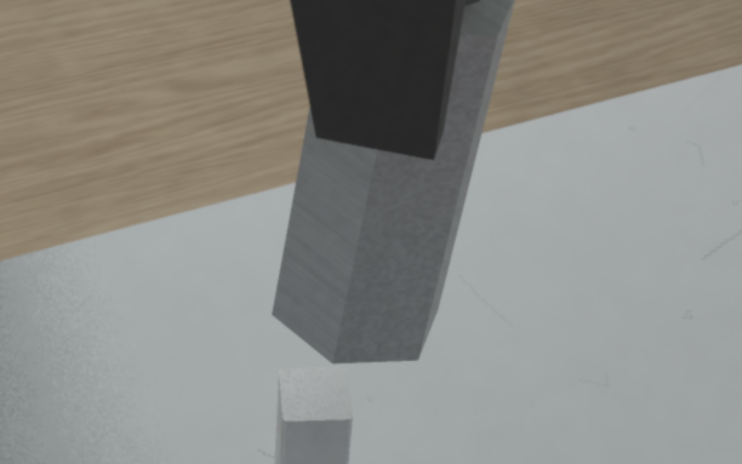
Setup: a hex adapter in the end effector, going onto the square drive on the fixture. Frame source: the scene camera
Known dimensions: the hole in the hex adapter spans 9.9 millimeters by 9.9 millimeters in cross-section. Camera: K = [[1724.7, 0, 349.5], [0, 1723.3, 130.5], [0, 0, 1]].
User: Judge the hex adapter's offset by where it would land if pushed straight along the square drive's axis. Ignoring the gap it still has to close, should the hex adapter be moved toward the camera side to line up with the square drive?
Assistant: Yes
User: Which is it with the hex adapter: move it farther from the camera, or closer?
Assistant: Move it closer to the camera, 2.8 mm.
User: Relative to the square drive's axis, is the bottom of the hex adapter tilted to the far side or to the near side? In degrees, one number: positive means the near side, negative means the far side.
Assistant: 8
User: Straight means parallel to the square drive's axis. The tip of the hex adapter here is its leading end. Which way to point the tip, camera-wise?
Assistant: Away from the camera.
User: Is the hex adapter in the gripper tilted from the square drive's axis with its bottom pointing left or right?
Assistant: left
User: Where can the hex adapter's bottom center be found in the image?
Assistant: (355, 313)
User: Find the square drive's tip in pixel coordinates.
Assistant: (315, 393)
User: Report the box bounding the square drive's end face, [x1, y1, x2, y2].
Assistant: [278, 366, 353, 421]
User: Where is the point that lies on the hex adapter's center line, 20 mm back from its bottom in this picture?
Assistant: (382, 190)
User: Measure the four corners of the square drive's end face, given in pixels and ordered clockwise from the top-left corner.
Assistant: (278, 368), (347, 366), (353, 419), (282, 421)
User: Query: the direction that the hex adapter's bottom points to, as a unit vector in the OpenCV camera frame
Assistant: [-0.17, 0.83, 0.53]
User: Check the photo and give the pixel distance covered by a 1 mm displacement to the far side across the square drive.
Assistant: 5.6
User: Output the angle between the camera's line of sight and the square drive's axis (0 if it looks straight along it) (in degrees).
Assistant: 42°
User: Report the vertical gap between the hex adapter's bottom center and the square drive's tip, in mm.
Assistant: 13.1 mm
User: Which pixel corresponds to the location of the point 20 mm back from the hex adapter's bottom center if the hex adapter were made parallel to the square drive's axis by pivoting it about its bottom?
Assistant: (365, 201)
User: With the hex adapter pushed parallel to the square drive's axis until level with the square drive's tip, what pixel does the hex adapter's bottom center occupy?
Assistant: (349, 380)
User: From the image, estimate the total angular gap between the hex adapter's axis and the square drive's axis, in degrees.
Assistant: 9°
